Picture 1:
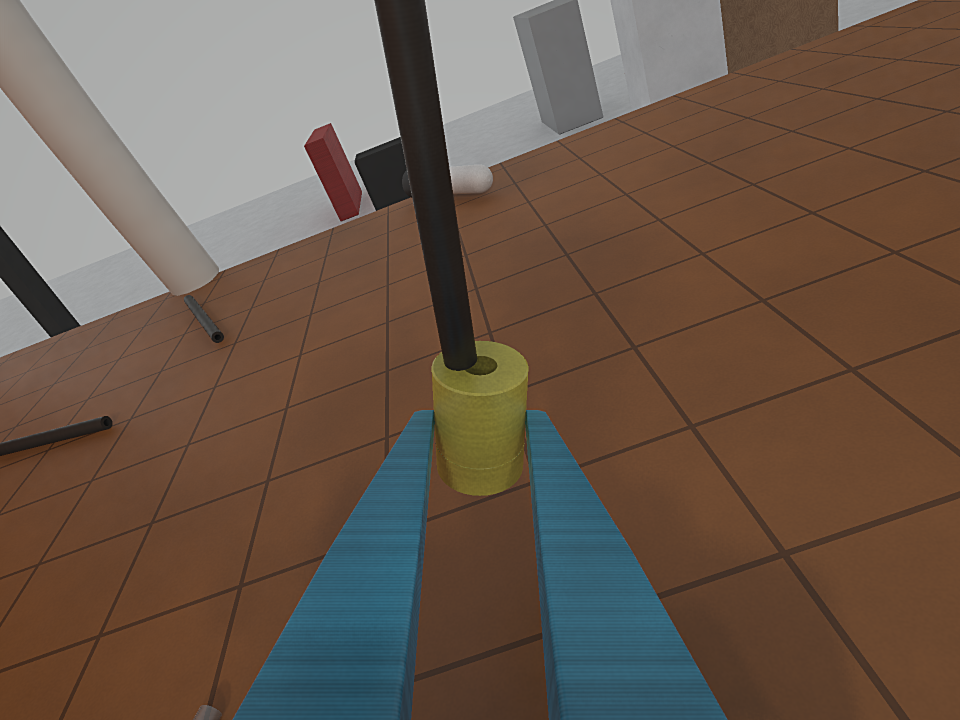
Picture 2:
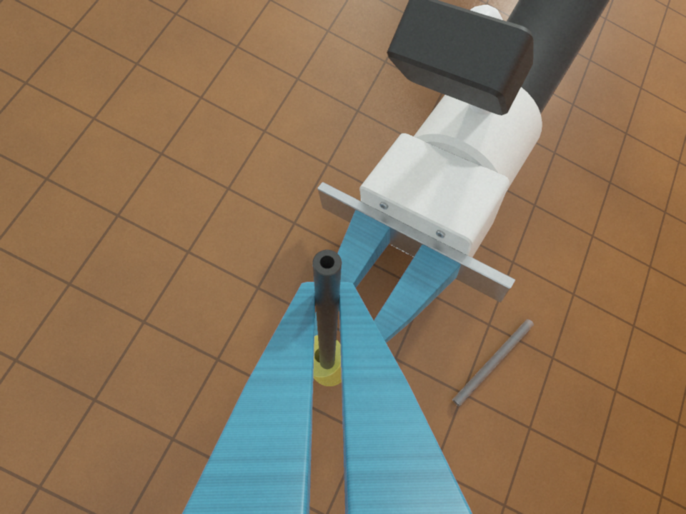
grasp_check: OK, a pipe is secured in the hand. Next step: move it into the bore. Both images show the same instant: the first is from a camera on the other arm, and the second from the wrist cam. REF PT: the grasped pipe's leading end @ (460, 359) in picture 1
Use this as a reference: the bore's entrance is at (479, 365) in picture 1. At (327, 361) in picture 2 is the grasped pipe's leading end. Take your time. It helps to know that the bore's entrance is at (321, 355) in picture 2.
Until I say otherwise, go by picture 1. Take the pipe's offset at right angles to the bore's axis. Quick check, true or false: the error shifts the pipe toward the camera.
False

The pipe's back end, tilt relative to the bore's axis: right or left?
Left

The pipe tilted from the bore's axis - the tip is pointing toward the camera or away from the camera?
Away

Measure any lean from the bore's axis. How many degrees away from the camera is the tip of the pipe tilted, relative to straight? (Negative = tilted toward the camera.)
5°

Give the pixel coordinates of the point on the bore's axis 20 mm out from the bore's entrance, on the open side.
(479, 278)

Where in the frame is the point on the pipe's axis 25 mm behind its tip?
(442, 255)

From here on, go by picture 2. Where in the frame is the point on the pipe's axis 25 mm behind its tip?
(327, 348)

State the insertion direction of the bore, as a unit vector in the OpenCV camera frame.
[0.11, 0.42, 0.90]

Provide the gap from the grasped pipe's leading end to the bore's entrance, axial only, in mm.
0.6 mm

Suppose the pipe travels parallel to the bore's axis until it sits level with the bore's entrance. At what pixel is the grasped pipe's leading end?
(327, 361)

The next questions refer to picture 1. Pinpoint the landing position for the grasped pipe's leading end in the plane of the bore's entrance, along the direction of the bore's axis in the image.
(460, 362)
